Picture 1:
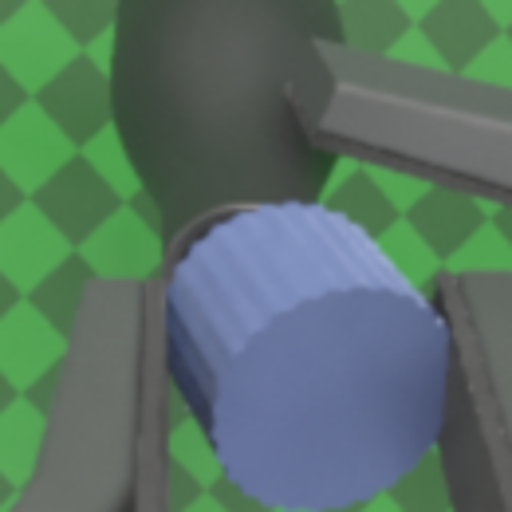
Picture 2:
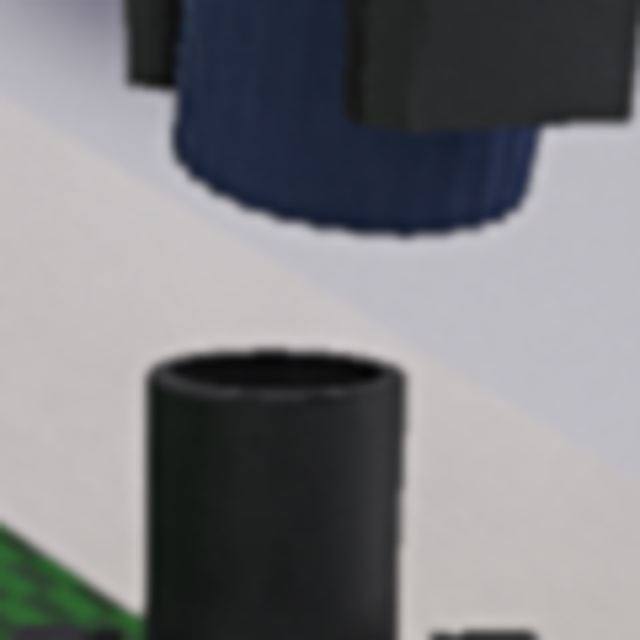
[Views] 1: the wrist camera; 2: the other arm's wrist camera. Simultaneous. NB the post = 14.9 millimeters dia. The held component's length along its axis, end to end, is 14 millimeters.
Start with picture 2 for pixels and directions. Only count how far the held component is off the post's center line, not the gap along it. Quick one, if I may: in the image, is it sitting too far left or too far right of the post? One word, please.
right

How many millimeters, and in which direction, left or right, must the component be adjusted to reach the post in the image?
3.7 mm, left

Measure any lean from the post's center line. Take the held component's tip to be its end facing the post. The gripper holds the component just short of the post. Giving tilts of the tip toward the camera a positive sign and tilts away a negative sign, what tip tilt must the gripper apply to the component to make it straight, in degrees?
+15.3°

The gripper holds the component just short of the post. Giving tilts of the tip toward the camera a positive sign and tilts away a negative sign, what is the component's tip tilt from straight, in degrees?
-15.3°

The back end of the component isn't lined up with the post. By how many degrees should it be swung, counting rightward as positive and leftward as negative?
-6.6°

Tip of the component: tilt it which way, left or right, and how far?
6.6° to the right

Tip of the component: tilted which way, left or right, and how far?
6.6° to the left
